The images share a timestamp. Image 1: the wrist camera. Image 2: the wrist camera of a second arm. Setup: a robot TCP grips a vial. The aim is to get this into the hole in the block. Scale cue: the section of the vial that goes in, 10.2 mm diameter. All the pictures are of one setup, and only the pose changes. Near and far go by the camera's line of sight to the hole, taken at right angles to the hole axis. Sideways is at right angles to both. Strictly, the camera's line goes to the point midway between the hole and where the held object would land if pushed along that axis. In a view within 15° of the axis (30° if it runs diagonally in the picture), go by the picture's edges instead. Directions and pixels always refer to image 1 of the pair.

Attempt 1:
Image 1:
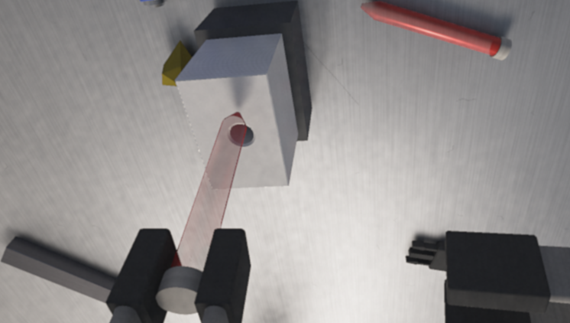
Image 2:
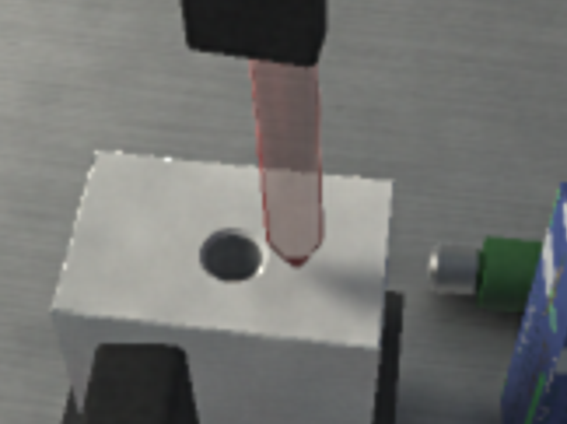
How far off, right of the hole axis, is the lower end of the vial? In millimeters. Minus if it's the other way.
-4.7
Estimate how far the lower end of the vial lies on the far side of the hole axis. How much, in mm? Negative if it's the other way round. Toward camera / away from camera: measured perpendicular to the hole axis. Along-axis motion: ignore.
-11.0
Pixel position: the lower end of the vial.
(237, 114)
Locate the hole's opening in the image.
(241, 135)
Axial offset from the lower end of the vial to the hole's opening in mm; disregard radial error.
1.9 mm

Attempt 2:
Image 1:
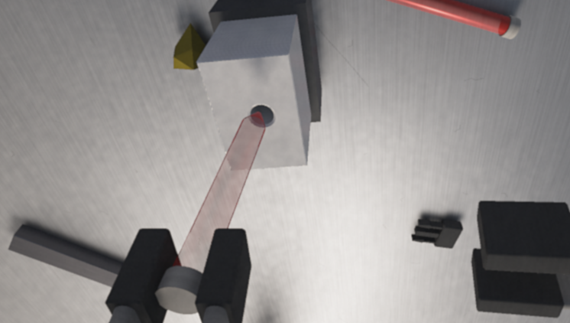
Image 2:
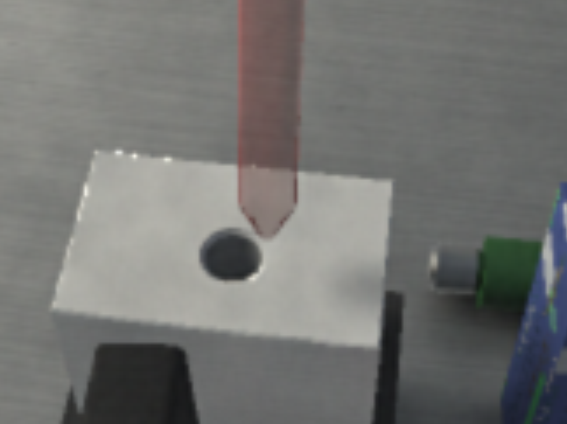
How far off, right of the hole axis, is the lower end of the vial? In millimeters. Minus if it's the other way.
-1.6
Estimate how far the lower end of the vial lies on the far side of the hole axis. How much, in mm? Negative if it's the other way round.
-6.4
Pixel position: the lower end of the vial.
(258, 114)
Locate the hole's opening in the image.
(261, 116)
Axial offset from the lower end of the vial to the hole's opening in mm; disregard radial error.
8.7 mm
